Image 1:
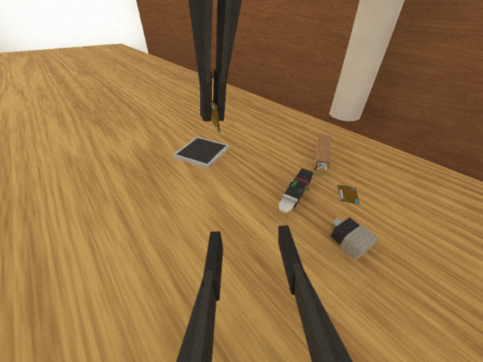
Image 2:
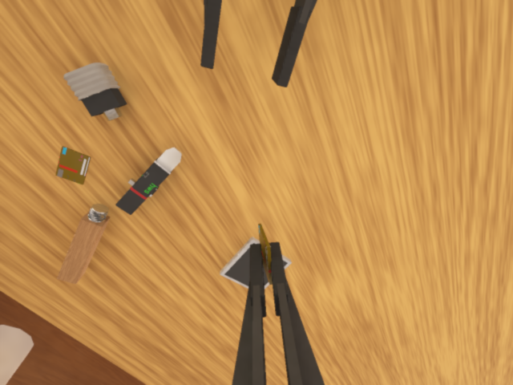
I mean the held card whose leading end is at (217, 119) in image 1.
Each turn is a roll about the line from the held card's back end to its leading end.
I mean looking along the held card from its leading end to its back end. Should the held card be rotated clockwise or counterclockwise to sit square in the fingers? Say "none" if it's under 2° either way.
clockwise
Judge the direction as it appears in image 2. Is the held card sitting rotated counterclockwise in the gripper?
yes
